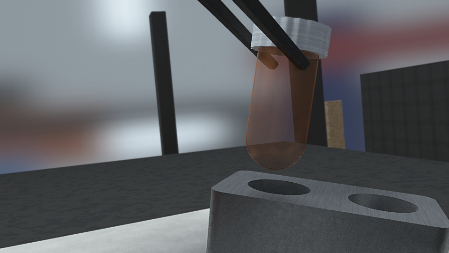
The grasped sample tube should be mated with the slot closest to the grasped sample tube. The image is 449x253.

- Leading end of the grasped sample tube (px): (271,169)
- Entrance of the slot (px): (278,186)
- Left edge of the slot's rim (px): (247,183)
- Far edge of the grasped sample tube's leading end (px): (271,168)
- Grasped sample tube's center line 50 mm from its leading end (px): (286,64)
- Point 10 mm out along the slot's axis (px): (280,166)
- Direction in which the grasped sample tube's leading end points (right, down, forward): [-0.14, 0.99, 0.07]
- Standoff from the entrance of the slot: 7.9 mm
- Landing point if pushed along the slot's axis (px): (269,185)
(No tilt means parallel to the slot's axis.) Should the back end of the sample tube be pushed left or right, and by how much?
Left, 3°
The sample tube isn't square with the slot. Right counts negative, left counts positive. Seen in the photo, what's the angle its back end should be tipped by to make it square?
3°
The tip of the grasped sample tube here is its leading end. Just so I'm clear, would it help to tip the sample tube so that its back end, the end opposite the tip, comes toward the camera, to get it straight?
Yes
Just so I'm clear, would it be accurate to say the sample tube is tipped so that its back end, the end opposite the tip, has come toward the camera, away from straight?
No
